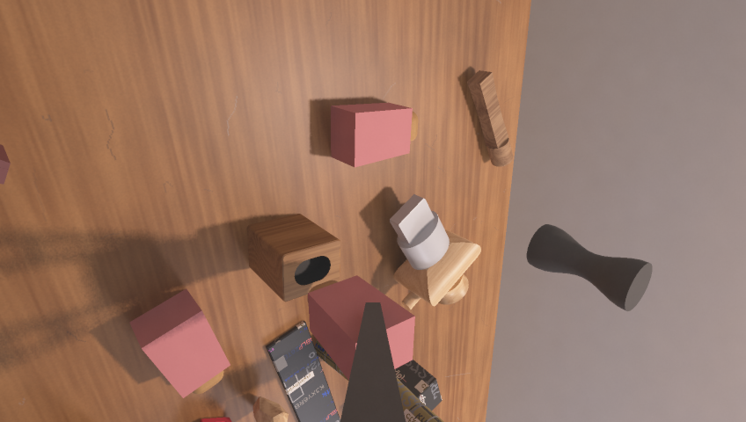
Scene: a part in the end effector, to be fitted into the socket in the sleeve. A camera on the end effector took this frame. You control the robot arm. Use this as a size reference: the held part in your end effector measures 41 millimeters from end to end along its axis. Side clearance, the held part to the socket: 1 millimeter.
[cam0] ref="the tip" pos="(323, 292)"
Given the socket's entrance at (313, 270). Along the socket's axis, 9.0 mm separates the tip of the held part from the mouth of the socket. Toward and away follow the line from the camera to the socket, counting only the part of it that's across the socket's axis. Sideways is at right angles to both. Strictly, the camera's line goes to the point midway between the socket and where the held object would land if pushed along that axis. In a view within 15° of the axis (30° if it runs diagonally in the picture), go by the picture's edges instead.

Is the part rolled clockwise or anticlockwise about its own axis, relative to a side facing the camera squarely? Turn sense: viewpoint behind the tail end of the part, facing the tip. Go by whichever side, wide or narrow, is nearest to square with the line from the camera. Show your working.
Across its tip, its midline runs from (307, 298) to (338, 286)
Square to the camera, that would run from (310, 305) to (335, 279)
So it's rolled about 35° clockwise
So: Clockwise

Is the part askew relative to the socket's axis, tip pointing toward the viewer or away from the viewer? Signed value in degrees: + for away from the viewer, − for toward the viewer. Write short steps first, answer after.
If it were straight, the part would be seen about 45° from end-on
It's seen about 43° from end-on
Its tail end leans 45 - 43 = 2° toward the viewer, so its tip points away from the viewer
So: +2

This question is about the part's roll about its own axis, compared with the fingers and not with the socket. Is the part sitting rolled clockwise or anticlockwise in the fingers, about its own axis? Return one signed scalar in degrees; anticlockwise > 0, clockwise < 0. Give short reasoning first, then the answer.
Across its tip, its midline runs from (307, 298) to (338, 286)
Square in the fingers, that would run from (307, 298) to (338, 286)
So it's rolled about 0°
So: 0

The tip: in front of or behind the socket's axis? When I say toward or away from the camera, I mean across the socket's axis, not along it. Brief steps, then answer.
Tip at (323, 292), socket at (313, 270)
Gap along the axis ≈ 9.0 mm
Pushed straight in, it lands at (311, 282)
Its miss has a component of 6.2 px away from the viewer
Scale that way ≈ 1.83 px/mm
Offset = 6.2 / 1.83 = 3.4 mm
So: Behind

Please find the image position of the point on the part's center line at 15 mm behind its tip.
(343, 311)

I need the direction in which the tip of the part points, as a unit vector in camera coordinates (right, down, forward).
[-0.58, -0.34, 0.74]

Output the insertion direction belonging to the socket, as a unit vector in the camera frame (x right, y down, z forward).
[-0.62, -0.33, 0.71]
